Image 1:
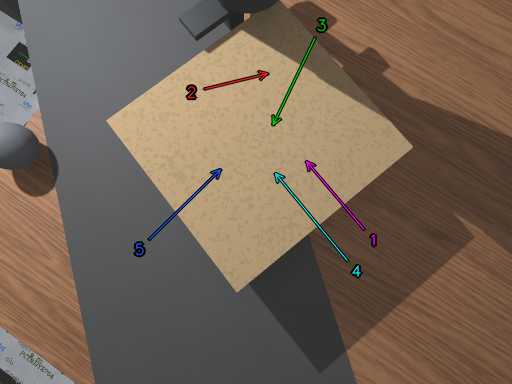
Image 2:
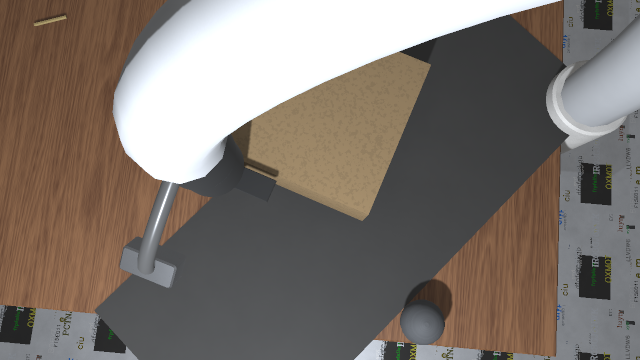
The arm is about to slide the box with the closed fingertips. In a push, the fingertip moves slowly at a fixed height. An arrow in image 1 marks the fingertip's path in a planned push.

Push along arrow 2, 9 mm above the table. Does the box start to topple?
No

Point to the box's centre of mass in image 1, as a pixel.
(258, 149)
